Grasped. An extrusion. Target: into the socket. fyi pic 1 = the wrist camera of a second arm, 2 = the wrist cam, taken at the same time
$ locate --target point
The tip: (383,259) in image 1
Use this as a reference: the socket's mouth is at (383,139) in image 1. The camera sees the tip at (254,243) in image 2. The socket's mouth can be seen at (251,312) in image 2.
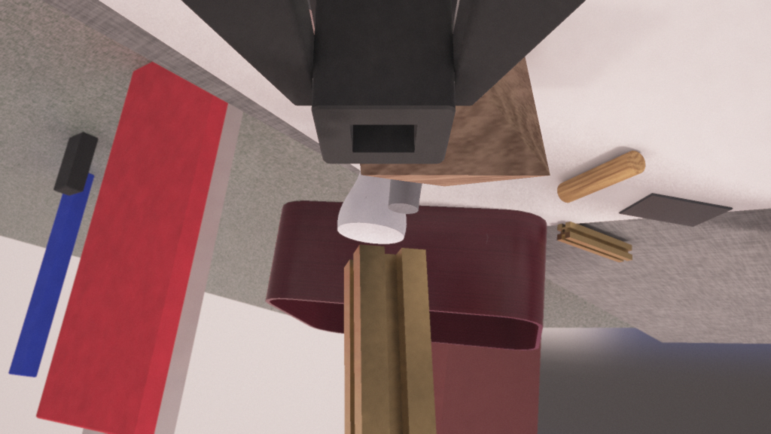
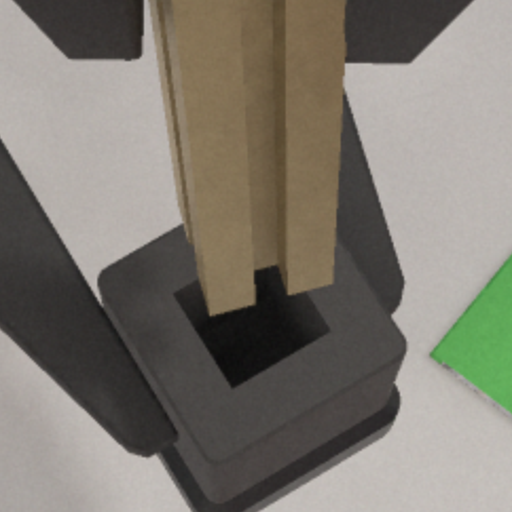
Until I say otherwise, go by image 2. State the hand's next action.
Tilt the extrusion's tail end 2° to the right and 6° toward the viewer, pivoting on its tip. Turn it 16° anticlockwise, as seen from its tail end. Then push it straight in.
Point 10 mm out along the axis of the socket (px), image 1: (383,197)
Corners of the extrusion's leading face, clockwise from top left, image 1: (359,244), (425,249), (404,271), (344,267)
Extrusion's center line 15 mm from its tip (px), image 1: (386,358)
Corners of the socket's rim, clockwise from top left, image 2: (172,293), (270,236), (331,331), (232,389)
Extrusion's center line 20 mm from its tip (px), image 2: (248,125)
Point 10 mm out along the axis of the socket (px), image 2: (253,280)
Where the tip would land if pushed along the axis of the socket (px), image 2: (251,311)
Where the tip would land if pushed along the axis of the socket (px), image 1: (383,139)
